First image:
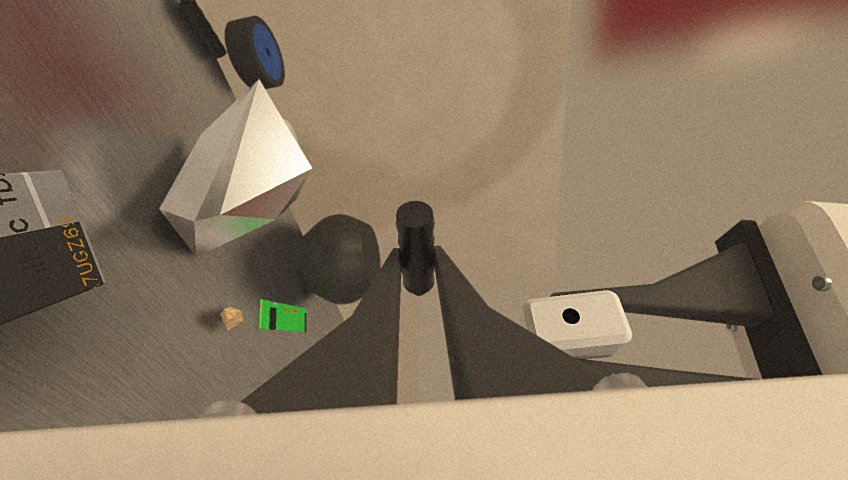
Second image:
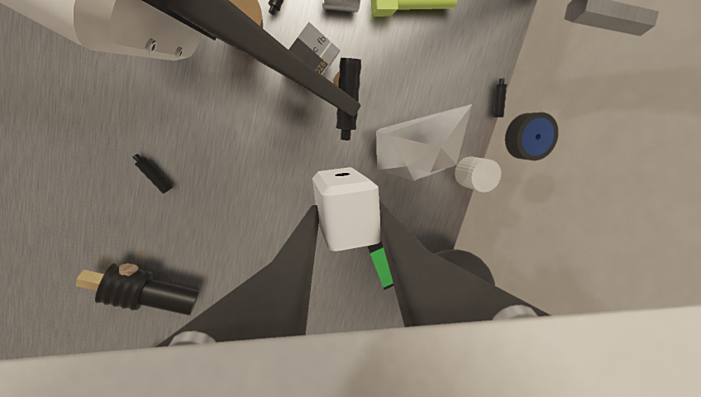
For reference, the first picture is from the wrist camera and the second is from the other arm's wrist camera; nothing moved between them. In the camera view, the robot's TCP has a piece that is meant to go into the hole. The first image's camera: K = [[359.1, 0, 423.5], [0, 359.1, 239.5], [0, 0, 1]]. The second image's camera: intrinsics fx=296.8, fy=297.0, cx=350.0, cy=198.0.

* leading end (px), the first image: (419, 289)
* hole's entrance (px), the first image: (571, 316)
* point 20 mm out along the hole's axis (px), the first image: (585, 291)
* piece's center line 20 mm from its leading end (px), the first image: (417, 253)
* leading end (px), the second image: (345, 139)
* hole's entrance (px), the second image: (342, 174)
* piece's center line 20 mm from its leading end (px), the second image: (348, 97)
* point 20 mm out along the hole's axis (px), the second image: (336, 115)
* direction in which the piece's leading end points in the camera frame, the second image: [-0.07, 0.93, 0.37]
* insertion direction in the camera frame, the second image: [0.09, 0.96, 0.28]
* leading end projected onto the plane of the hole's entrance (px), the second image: (346, 154)
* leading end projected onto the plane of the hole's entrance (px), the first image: (422, 298)
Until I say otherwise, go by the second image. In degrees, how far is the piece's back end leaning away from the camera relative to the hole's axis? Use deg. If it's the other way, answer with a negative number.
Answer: -6
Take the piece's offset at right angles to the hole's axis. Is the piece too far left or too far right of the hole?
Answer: right
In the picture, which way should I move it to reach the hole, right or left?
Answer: left
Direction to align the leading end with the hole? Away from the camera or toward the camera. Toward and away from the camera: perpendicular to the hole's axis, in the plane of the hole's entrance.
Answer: toward
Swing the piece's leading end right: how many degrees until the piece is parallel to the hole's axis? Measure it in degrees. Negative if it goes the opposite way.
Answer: 9
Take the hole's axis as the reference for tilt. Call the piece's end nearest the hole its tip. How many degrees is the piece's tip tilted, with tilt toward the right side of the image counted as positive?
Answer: -9°
